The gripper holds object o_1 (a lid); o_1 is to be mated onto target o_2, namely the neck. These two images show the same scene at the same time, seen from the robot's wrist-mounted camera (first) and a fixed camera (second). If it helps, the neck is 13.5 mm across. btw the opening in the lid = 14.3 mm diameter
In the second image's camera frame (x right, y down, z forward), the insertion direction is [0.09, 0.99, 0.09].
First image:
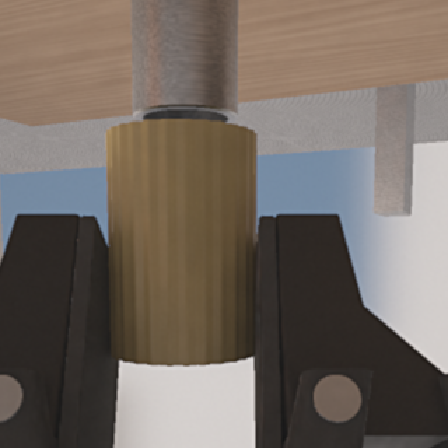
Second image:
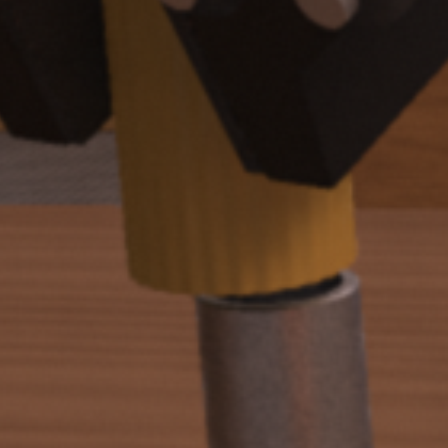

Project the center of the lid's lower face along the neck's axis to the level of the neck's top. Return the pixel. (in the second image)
[245, 296]
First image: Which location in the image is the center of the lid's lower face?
[182, 135]
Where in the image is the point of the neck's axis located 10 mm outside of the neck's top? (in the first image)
[186, 198]
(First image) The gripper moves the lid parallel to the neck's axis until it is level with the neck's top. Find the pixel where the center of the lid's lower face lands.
[181, 112]
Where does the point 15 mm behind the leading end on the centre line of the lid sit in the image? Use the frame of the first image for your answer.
[183, 257]
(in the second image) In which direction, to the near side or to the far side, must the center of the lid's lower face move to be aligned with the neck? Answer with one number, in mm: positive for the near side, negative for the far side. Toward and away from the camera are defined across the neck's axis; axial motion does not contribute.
-2.8
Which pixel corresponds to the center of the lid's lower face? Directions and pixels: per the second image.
[242, 262]
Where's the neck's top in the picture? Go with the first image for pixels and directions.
[185, 119]
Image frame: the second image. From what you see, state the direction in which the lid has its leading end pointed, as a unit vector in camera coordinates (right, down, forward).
[0.09, 0.99, 0.09]
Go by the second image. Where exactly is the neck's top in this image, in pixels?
[276, 284]
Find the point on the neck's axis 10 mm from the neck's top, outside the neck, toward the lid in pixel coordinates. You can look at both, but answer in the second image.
[265, 163]
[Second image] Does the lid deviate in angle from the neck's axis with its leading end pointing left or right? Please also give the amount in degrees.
0.0°
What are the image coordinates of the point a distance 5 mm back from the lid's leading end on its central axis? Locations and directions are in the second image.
[237, 202]
